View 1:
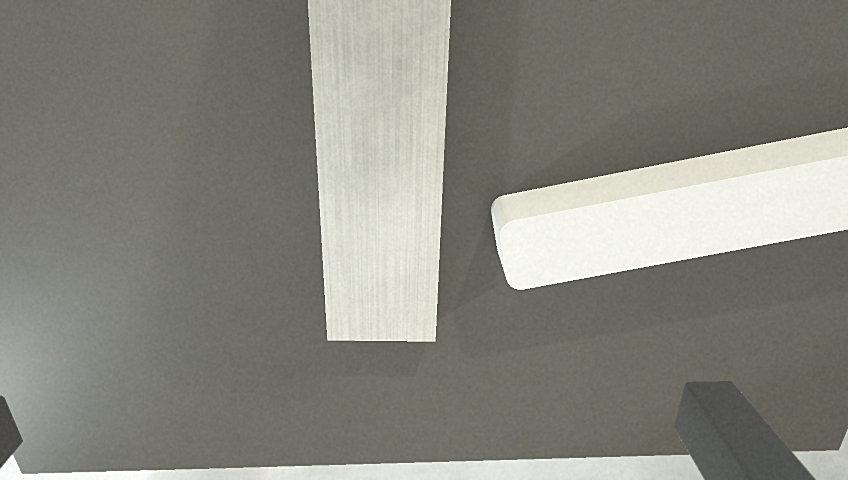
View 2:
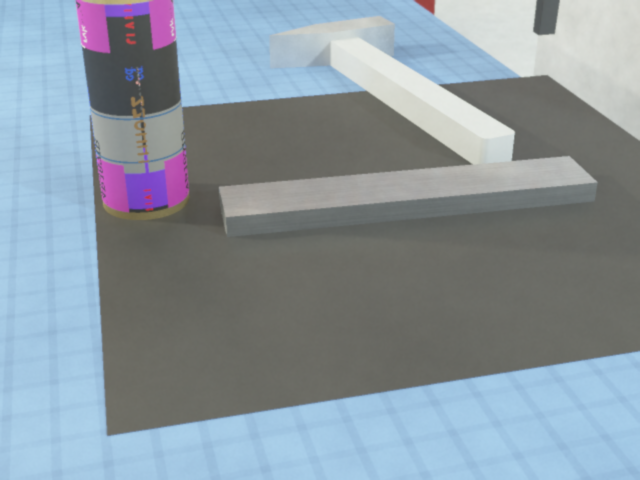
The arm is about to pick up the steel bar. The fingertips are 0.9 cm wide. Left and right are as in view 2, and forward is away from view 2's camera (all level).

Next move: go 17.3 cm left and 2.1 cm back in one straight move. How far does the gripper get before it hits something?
All the way
